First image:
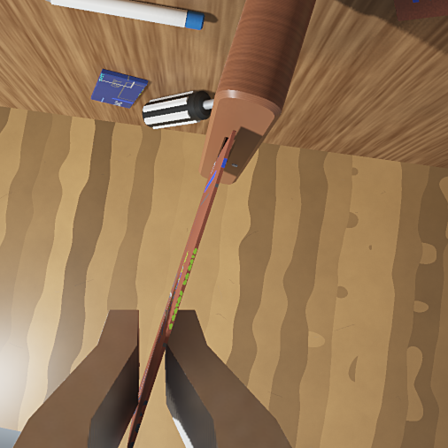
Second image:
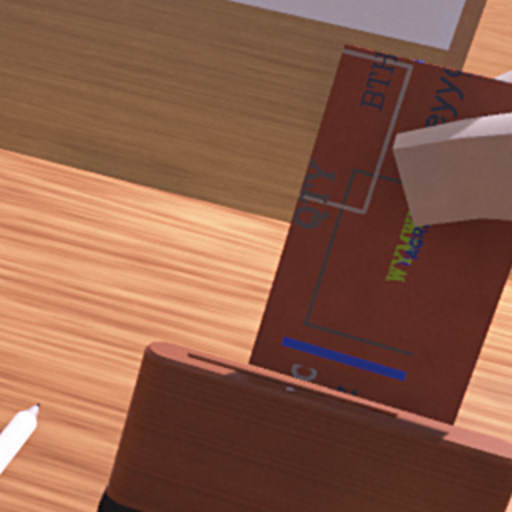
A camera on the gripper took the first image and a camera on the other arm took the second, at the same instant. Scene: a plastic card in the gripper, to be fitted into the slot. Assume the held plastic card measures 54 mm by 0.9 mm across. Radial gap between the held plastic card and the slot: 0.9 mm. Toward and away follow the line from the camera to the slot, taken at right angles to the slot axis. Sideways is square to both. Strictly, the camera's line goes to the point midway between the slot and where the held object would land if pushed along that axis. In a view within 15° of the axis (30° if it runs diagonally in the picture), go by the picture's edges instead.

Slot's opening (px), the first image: [221, 160]
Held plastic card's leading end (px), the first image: [221, 153]
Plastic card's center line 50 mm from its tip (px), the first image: [170, 307]
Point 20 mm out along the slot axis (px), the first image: [204, 215]
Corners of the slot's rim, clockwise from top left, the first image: [226, 137], [235, 140], [218, 177], [212, 175]
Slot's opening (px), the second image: [290, 384]
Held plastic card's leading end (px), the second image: [348, 394]
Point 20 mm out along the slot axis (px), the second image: [312, 314]
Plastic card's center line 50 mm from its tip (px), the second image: [409, 212]
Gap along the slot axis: 1.6 mm
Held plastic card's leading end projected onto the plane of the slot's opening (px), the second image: [346, 399]
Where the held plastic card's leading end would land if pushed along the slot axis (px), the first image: [222, 149]
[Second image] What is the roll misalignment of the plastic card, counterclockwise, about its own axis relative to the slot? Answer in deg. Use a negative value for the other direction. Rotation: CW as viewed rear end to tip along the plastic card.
-2
